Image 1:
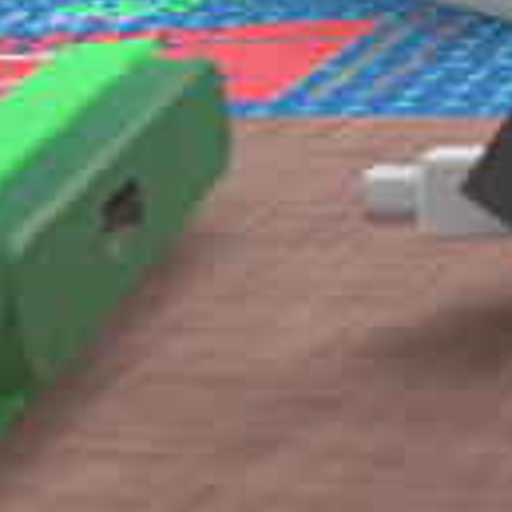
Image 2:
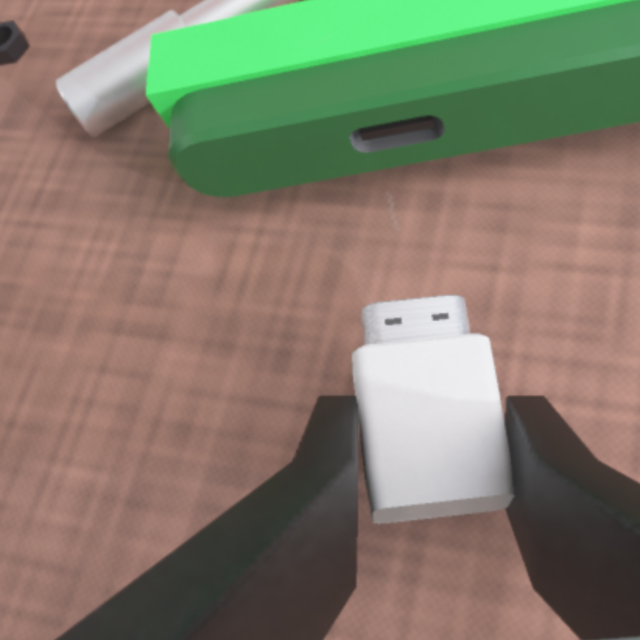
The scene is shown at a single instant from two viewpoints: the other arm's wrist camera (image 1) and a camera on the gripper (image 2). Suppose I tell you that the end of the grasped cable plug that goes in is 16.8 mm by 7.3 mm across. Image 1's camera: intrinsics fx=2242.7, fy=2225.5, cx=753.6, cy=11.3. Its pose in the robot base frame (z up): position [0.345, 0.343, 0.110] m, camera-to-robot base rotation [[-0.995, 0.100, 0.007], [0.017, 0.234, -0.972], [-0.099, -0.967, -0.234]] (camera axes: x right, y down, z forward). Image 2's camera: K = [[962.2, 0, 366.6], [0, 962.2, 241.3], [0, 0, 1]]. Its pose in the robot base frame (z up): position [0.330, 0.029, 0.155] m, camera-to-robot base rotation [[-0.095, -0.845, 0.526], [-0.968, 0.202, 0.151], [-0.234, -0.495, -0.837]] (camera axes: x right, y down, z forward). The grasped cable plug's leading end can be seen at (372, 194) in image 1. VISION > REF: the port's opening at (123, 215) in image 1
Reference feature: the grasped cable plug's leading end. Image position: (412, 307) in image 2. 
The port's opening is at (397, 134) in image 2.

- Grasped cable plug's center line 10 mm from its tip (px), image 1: (445, 192)
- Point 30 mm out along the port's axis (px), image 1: (337, 196)
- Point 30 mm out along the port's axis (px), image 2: (410, 280)
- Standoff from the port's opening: 35 mm
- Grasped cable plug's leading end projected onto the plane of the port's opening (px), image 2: (397, 134)
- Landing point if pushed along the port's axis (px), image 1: (123, 215)

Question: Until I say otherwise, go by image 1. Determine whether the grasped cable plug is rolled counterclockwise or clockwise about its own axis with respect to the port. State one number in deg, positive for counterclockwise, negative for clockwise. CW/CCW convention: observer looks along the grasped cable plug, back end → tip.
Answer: -13.6

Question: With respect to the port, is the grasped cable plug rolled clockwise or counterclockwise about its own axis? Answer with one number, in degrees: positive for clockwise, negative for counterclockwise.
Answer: 13.6

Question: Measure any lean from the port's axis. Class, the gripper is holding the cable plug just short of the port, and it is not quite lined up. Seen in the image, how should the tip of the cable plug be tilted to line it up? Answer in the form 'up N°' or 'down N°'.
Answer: down 3.8°

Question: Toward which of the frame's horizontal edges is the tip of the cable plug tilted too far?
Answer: Toward the top edge
